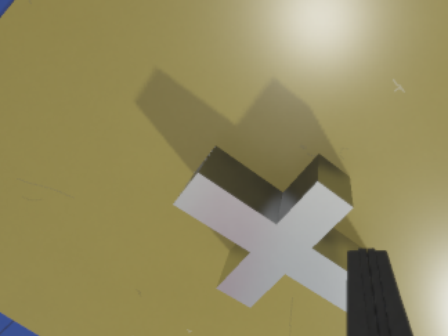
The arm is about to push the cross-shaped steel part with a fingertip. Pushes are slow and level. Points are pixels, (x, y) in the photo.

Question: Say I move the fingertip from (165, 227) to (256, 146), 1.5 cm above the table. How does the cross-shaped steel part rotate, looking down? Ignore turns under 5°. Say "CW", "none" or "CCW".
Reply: CW
